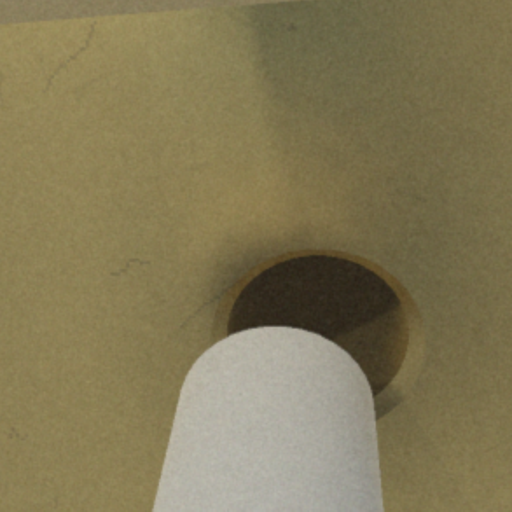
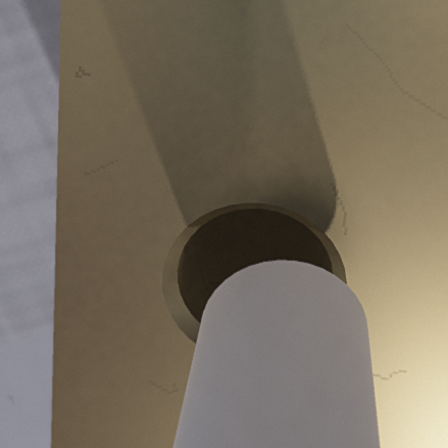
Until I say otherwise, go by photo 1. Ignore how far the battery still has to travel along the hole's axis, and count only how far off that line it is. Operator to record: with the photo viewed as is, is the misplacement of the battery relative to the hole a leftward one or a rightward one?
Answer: Leftward
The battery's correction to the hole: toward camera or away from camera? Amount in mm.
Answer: Toward camera, 1.2 mm.
